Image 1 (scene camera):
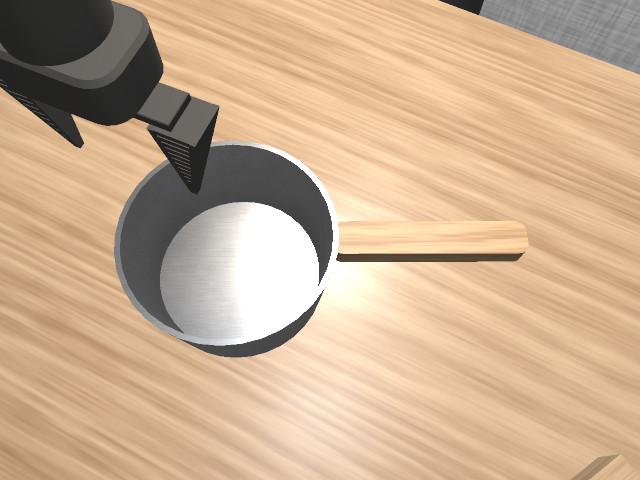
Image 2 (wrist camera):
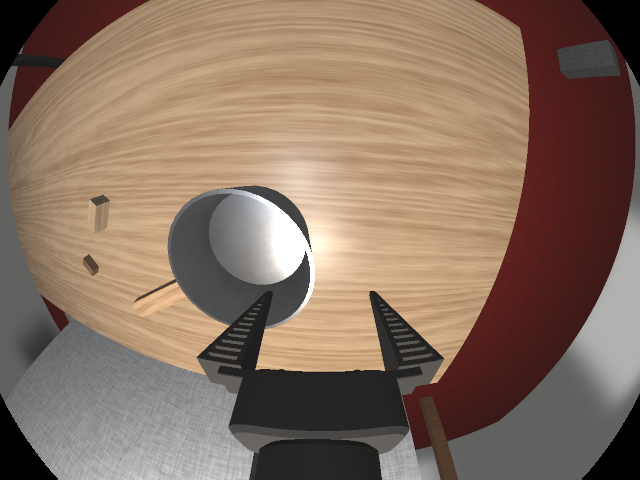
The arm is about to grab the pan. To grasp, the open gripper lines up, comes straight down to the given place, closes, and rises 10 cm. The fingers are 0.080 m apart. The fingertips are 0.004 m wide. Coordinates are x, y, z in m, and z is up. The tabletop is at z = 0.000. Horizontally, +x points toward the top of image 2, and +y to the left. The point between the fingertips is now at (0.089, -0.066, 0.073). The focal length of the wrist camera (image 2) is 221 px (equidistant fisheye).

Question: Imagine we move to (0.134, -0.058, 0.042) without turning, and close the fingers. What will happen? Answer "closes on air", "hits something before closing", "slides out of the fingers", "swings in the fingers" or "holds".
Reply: swings in the fingers

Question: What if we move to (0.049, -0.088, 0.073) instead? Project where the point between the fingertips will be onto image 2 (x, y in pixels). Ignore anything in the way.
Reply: (344, 327)

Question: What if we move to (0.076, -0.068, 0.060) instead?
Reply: (323, 296)

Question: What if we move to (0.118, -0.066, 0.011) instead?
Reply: (321, 233)

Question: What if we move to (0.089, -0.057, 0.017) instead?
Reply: (312, 261)

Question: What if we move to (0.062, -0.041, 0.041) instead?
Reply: (295, 296)

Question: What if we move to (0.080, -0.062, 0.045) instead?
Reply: (316, 284)

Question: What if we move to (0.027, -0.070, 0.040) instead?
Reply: (325, 321)

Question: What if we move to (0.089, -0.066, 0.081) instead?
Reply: (320, 299)
